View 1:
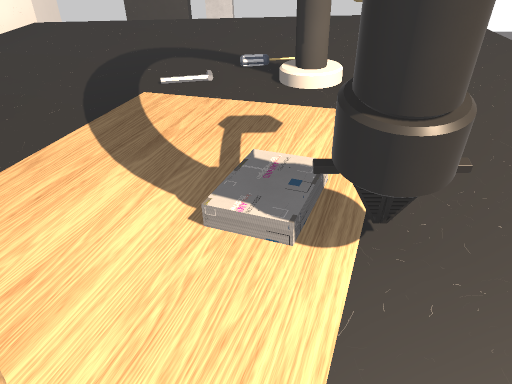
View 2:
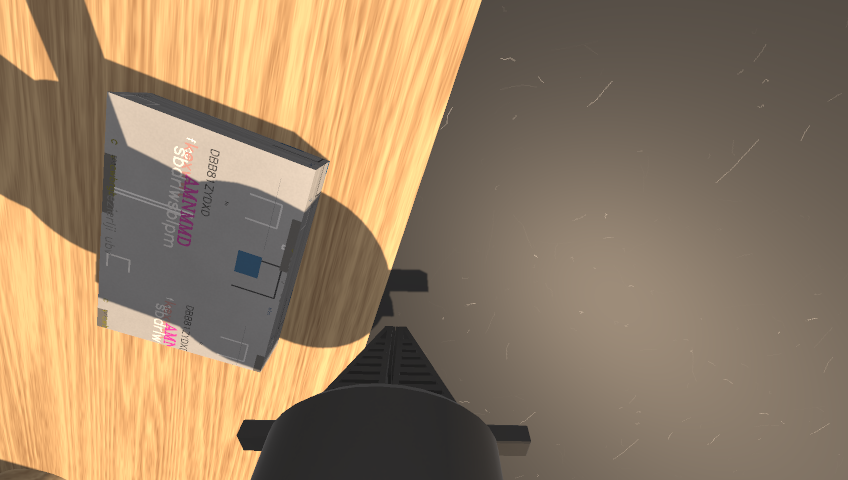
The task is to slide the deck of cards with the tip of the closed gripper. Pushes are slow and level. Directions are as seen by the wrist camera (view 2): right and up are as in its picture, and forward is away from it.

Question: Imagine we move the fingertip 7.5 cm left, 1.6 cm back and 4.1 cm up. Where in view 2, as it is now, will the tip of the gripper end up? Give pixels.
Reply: (204, 240)

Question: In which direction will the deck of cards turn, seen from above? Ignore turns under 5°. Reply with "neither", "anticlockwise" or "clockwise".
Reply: neither
